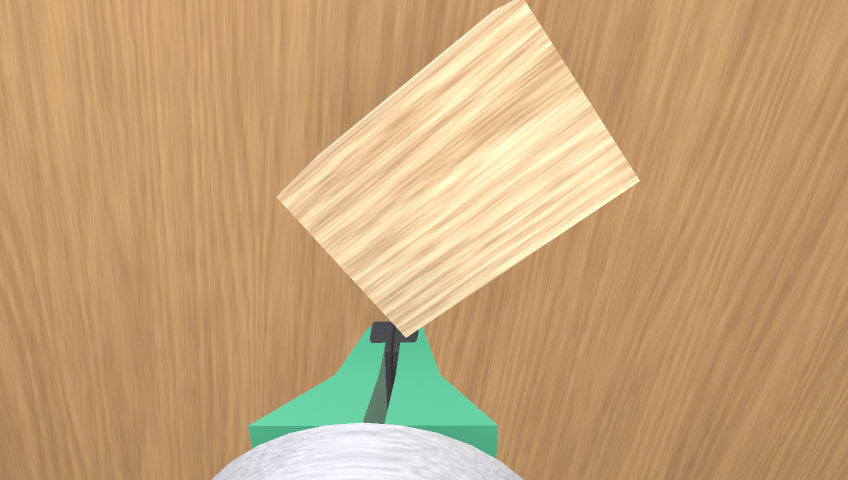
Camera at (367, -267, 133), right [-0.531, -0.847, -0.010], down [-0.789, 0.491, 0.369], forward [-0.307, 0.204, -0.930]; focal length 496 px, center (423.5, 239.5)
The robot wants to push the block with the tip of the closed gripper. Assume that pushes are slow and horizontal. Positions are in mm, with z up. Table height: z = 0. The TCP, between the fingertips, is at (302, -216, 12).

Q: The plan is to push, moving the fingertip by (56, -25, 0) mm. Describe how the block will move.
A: It slides, and turns clockwise by about 50° (seen from above).

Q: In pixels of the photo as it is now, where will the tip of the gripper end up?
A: (355, 140)

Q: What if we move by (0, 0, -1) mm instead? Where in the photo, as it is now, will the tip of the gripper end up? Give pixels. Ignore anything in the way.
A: (396, 350)

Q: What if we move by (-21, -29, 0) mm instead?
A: (519, 359)
